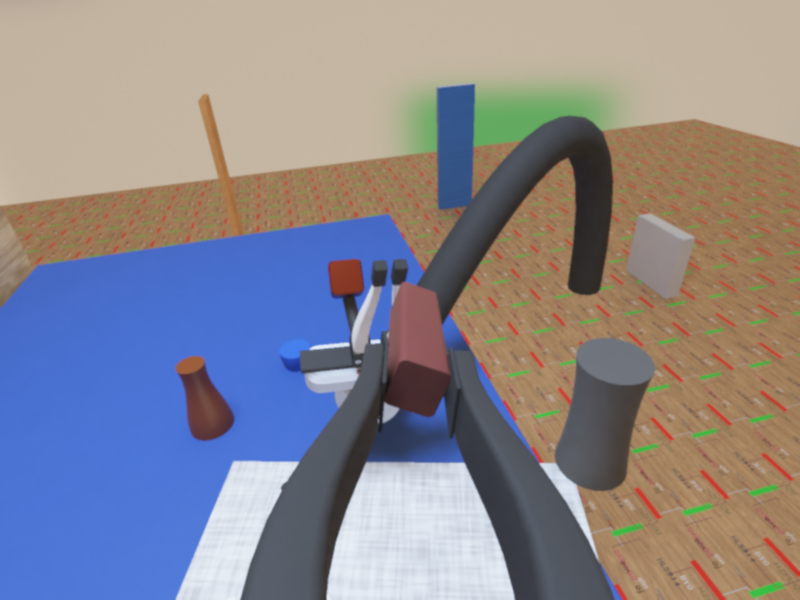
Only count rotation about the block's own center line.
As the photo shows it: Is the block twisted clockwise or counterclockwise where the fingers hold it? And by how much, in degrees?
15.5° clockwise
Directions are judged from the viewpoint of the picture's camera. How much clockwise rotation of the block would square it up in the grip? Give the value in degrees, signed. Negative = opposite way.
-15.5
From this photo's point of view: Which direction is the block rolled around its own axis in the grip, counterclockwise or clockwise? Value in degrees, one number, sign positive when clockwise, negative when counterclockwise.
15.5
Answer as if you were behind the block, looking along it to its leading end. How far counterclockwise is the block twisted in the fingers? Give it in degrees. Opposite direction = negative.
-15.5
